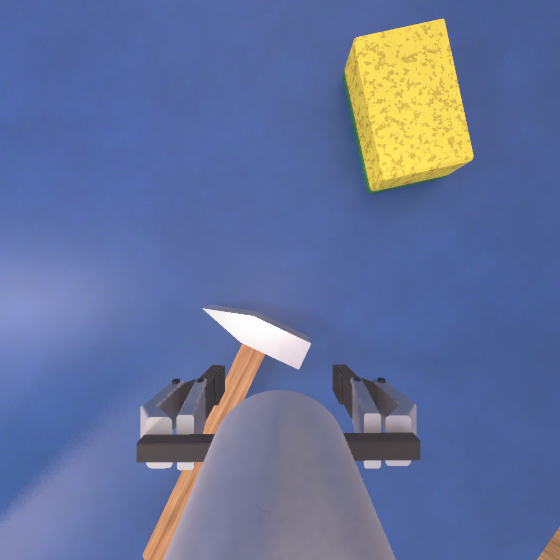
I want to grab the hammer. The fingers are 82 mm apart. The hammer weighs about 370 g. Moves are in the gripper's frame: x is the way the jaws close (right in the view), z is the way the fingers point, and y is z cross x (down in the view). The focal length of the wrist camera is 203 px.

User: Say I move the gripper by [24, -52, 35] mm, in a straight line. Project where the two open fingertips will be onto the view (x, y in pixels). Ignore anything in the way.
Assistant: [260, 304] and [347, 303]

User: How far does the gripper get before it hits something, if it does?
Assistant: About 22 mm

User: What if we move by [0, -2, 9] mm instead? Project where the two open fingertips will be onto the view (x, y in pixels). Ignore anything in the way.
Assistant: [228, 369] and [329, 369]

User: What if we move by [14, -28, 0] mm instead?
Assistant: [243, 341] and [350, 341]

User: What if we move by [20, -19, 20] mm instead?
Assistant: [254, 344] and [349, 344]

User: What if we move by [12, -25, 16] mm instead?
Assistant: [244, 339] and [341, 338]
